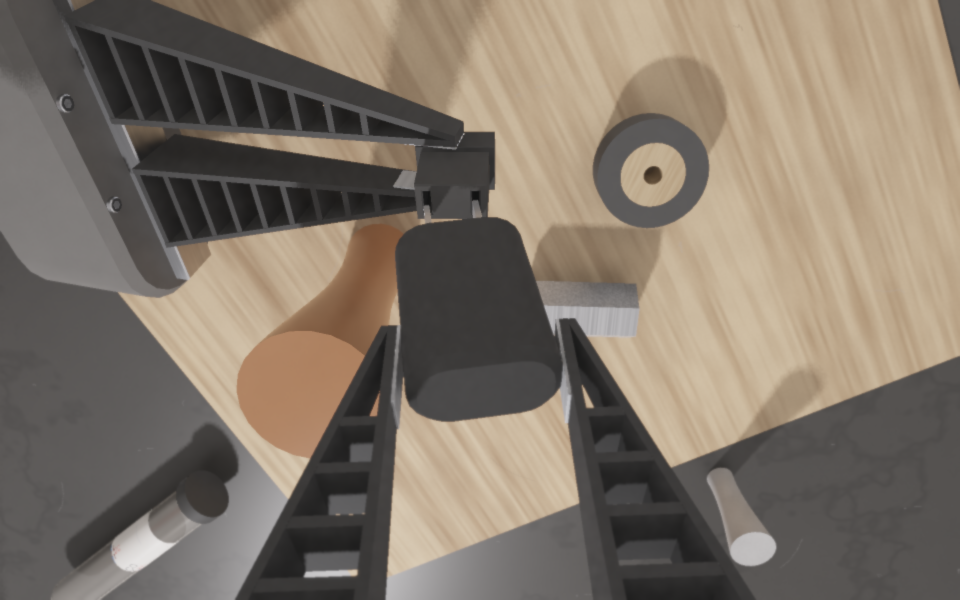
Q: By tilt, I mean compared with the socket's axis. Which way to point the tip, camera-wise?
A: Toward the camera.
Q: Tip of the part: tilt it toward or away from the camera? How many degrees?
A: Toward, 3°
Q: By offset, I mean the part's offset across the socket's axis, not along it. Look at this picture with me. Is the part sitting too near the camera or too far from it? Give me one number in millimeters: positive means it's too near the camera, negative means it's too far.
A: -2.1 mm
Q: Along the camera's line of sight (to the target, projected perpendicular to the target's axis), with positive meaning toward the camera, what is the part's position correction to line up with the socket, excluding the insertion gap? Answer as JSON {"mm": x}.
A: {"mm": 2.1}
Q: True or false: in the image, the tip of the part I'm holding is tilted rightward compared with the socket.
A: False
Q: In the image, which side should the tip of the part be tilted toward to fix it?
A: Right
